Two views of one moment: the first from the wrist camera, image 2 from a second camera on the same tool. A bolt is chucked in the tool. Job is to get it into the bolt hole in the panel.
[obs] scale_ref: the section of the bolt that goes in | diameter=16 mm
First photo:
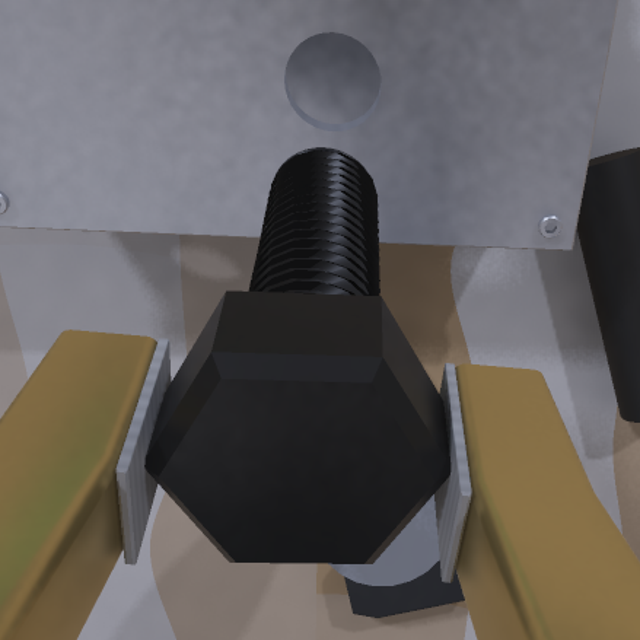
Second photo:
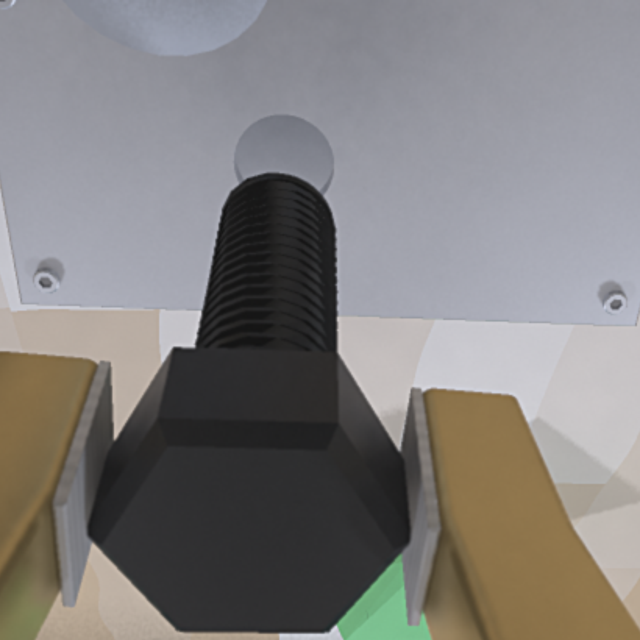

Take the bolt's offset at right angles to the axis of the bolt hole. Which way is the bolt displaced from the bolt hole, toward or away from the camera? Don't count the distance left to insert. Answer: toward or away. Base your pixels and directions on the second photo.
toward
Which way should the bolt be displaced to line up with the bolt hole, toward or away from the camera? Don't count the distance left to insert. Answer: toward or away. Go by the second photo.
away
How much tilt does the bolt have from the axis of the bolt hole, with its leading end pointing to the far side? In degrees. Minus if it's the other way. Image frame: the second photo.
0
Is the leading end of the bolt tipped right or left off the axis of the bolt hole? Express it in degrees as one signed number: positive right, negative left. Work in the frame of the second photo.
0
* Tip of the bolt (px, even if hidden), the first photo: (323, 197)
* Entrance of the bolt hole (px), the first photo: (333, 83)
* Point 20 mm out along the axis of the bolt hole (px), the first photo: (329, 123)
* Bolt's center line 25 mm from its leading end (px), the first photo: (316, 278)
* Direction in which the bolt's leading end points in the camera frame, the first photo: [-0.05, -0.61, 0.79]
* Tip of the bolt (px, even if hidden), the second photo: (278, 225)
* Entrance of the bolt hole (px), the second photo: (284, 164)
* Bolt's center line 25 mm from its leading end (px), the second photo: (270, 319)
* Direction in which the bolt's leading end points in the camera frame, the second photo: [-0.05, -0.63, 0.78]
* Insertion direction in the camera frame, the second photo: [-0.05, -0.62, 0.78]
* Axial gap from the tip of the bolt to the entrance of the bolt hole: 36 mm
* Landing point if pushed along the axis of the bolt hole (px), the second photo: (286, 132)
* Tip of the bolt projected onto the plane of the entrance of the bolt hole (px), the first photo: (331, 114)
